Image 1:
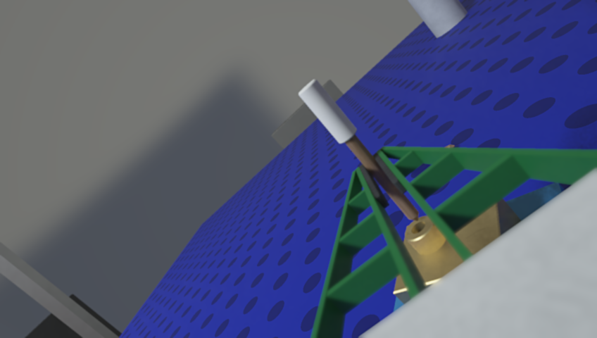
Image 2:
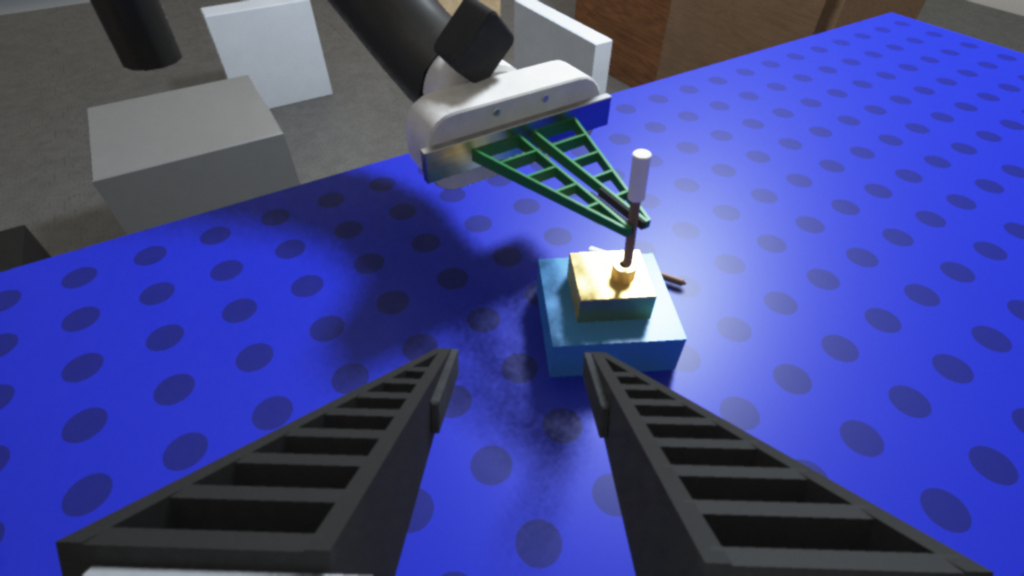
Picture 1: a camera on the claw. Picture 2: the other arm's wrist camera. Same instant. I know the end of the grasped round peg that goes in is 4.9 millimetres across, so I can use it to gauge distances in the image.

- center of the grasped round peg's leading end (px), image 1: x=417, y=220
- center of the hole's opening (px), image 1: x=418, y=227
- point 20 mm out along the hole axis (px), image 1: x=385, y=192
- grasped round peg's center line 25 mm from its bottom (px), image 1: x=380, y=175
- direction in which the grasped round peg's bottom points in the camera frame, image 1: [0.65, 0.73, 0.22]
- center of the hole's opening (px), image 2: x=625, y=264
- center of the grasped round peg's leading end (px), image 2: x=626, y=267
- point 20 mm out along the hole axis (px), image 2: x=631, y=236
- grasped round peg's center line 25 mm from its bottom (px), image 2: x=631, y=230
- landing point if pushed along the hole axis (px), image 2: x=626, y=268
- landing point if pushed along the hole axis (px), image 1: x=419, y=221
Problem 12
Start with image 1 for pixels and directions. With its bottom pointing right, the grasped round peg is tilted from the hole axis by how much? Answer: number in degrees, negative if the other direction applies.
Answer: -2
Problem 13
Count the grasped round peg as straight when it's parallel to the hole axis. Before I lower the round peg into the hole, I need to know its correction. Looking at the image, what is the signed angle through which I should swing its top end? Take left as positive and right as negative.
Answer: 2°
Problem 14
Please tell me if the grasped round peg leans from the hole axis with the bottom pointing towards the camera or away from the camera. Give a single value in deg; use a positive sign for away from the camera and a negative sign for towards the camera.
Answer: 3
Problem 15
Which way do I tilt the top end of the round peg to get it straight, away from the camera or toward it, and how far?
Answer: Away from the camera, 3 degrees
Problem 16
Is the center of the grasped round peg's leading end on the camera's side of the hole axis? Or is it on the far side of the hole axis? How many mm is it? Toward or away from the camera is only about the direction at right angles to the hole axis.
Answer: 2.9 mm to the far side
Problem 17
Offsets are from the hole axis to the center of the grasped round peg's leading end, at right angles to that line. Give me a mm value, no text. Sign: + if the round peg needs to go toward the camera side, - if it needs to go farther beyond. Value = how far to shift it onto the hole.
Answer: 2.9
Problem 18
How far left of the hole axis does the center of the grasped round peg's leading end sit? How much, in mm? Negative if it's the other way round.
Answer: -1.8
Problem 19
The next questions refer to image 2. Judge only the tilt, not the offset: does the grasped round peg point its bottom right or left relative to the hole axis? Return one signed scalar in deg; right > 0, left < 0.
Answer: 4
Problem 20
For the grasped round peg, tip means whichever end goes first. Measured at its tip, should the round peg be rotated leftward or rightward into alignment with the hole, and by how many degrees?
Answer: Leftward, 4°
